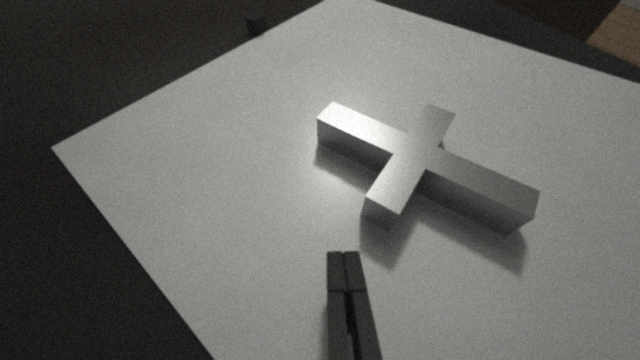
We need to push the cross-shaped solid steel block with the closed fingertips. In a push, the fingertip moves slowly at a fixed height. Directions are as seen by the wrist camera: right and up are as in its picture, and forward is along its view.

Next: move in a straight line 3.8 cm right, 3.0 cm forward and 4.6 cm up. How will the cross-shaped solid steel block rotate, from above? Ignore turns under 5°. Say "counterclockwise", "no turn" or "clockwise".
no turn

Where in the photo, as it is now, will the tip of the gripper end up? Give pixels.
[396, 185]

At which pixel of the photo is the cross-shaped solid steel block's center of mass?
[410, 162]

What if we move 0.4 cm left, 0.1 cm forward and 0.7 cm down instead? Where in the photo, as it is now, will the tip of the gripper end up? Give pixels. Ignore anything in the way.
[335, 284]

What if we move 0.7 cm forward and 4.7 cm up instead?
[341, 183]
